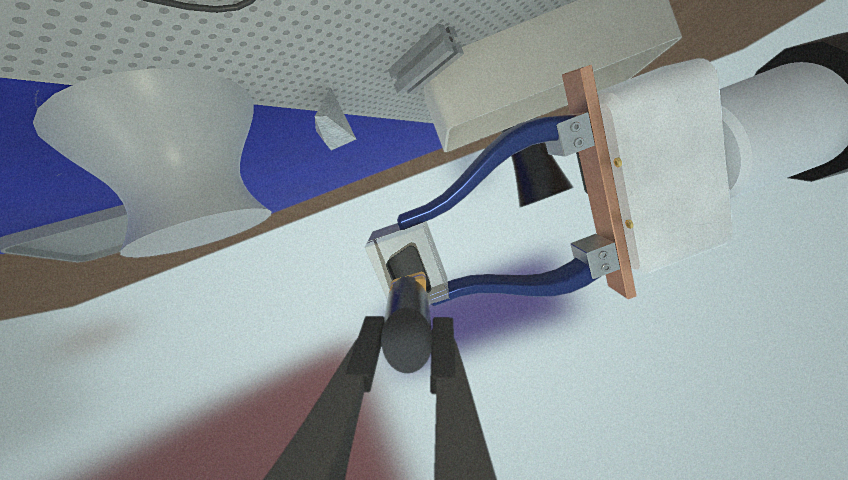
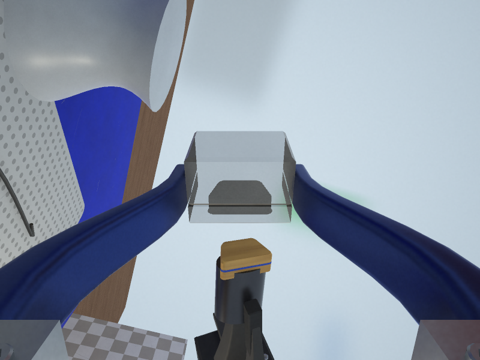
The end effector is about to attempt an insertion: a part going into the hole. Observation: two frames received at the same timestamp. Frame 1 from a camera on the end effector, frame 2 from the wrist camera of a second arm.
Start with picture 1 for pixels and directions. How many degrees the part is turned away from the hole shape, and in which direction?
19° clockwise

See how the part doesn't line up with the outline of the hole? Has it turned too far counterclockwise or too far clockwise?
clockwise

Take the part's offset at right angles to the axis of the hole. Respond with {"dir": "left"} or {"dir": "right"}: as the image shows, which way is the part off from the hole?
{"dir": "right"}

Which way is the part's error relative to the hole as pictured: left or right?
Right

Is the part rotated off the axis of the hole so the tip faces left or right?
left

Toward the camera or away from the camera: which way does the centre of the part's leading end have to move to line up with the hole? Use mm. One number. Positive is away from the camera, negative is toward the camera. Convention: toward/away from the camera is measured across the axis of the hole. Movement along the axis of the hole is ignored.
-1

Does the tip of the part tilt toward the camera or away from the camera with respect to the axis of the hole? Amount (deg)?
away, 5 degrees

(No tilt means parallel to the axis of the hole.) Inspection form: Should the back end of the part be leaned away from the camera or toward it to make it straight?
The back end should be leaned 5° away from the camera.
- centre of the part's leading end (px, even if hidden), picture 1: (408, 297)
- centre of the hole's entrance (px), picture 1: (407, 273)
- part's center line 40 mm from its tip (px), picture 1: (406, 341)
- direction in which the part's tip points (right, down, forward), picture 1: [-0.01, -0.26, 0.97]
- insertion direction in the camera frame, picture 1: [0.04, -0.33, 0.94]
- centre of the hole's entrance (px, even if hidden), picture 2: (240, 203)
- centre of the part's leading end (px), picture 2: (242, 248)
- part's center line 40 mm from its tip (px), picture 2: (238, 309)
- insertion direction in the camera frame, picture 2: [0.00, -0.88, -0.47]
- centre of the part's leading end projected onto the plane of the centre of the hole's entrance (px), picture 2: (243, 204)
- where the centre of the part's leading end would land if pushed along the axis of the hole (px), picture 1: (411, 275)
